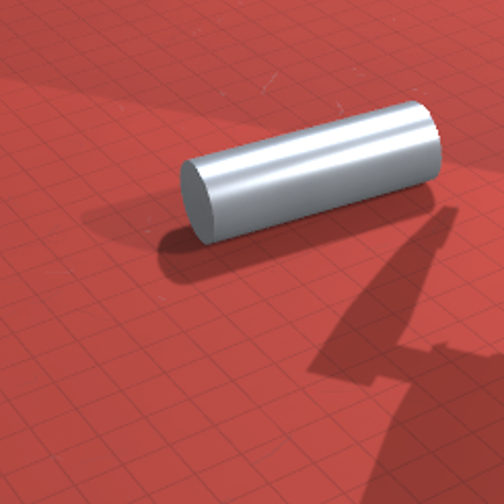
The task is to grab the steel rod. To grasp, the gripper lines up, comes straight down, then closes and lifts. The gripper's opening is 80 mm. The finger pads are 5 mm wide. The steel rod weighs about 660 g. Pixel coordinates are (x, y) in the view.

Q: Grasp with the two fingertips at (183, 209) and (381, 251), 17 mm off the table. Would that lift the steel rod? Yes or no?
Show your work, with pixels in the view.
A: Way in: clear.
The fingers overlap it by 15 mm from their tips.
They meet a corner or a slope.
That's too steep for friction to hold.
Answer: No
